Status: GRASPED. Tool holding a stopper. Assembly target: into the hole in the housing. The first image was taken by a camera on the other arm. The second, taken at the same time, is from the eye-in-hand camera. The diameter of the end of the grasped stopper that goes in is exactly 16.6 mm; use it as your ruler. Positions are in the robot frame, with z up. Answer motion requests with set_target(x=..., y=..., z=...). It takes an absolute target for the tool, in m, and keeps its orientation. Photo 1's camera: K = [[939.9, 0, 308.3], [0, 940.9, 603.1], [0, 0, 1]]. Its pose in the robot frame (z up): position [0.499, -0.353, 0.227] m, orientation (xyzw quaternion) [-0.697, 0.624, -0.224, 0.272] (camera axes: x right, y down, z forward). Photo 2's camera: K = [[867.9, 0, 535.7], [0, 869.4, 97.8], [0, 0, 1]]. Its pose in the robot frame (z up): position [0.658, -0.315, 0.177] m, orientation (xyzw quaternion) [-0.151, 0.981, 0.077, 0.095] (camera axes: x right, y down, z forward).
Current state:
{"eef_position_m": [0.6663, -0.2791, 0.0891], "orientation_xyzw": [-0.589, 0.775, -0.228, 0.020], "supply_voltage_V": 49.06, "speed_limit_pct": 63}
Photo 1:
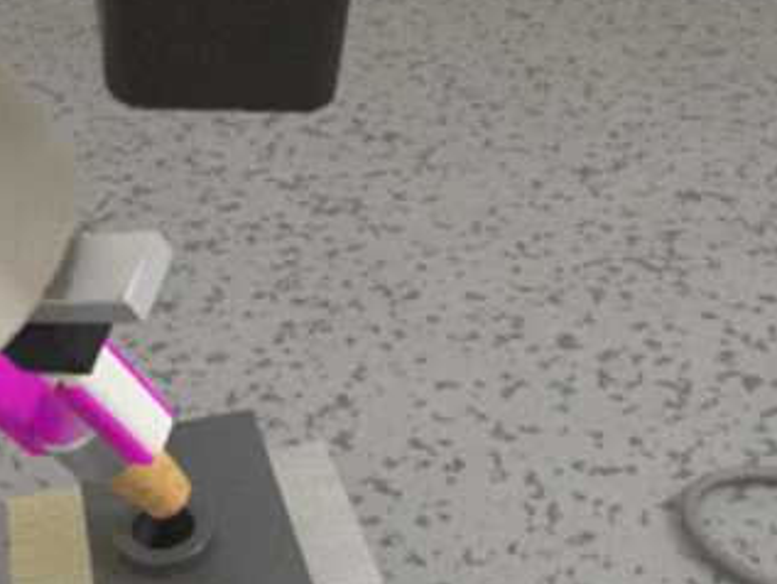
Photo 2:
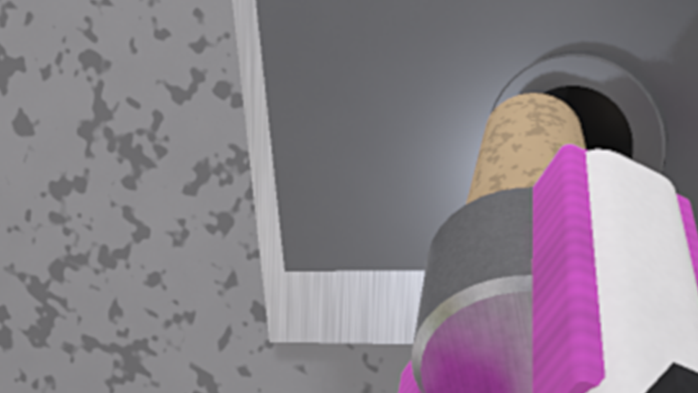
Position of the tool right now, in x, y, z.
[0.6663, -0.2791, 0.0891]
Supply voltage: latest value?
49.06 V
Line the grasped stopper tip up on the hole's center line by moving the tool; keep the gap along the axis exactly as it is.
set_target(x=0.6613, y=-0.2782, z=0.0891)
